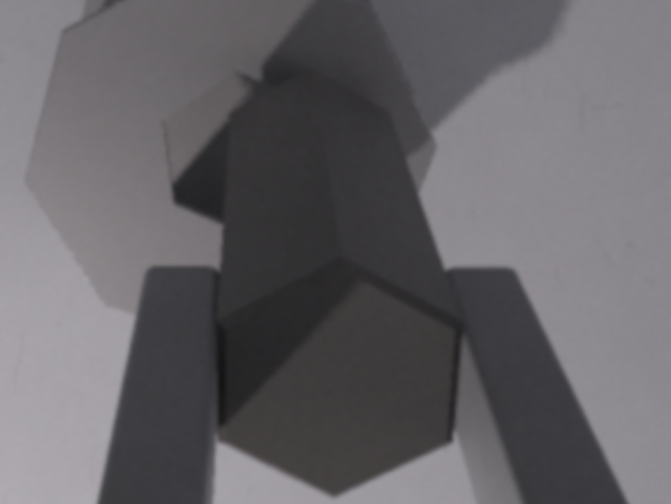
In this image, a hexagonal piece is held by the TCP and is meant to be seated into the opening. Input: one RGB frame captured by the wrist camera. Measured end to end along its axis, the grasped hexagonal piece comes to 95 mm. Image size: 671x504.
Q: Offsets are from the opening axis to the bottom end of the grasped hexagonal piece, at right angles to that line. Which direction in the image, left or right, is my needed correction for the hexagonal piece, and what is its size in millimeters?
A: Left, 13.4 mm
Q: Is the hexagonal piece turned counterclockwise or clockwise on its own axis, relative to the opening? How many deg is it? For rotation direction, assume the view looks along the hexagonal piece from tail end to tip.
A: clockwise, 5.4°
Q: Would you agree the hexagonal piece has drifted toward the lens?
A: Yes
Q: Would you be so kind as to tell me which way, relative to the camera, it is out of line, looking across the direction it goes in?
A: Toward the camera
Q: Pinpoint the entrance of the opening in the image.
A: (244, 156)
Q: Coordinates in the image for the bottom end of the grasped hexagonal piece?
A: (308, 153)
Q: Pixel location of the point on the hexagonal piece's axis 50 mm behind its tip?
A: (321, 251)
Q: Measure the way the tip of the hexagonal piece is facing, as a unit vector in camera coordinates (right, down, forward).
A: [0.00, -0.40, 0.92]
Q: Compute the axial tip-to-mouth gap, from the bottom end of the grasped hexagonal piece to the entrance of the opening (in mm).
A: 5.7 mm
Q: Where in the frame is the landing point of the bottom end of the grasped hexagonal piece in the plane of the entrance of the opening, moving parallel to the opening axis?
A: (307, 144)
